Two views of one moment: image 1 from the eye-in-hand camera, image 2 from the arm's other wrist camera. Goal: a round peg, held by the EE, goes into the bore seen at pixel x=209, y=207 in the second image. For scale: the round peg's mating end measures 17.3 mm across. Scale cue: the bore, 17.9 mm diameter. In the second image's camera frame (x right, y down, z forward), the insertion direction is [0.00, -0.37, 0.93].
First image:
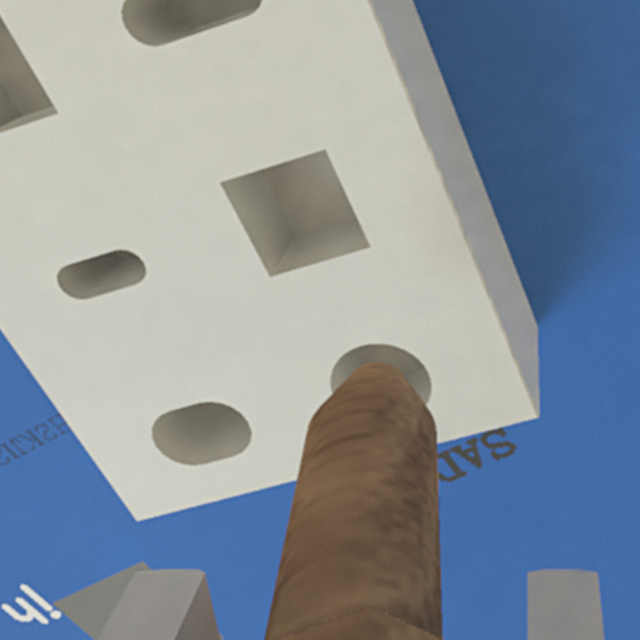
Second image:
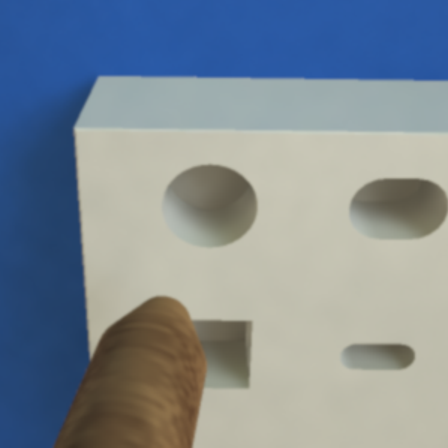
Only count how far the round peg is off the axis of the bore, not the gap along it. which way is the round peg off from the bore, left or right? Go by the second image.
left
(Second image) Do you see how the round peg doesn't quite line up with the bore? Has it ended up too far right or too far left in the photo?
It's ended up too far left.
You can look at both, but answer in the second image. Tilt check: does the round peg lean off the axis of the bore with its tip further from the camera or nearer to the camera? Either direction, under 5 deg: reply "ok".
ok
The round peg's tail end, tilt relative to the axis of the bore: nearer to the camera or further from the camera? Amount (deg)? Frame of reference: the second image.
Nearer, 2 deg
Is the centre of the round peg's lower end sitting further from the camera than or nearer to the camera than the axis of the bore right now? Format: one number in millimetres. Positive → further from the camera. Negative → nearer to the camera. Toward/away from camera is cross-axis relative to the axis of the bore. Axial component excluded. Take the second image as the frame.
11.9
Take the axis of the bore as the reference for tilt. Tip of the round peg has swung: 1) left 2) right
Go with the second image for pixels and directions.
2
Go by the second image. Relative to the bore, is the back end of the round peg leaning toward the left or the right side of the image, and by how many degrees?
Toward the left side, 8 degrees
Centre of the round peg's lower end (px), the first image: (376, 386)
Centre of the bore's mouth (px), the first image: (381, 385)
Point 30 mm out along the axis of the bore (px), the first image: (339, 533)
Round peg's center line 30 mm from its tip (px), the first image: (361, 568)
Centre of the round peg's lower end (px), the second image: (164, 317)
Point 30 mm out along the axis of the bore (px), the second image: (210, 318)
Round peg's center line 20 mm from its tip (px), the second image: (135, 411)
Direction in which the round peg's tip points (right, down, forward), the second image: [0.13, -0.33, 0.93]
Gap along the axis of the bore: 16.3 mm
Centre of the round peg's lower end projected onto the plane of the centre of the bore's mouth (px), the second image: (170, 259)
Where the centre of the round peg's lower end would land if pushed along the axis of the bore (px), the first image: (395, 321)
